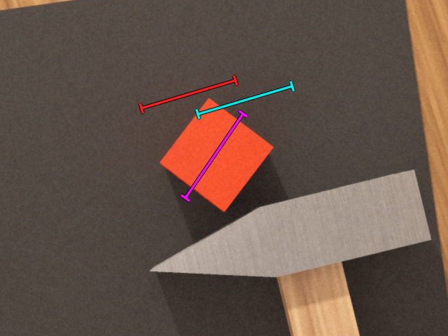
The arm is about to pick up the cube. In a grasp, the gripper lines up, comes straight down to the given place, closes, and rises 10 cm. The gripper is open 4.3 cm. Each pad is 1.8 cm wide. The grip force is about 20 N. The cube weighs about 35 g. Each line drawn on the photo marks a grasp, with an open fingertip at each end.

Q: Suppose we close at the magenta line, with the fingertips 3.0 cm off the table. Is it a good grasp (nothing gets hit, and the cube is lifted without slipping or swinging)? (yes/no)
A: yes
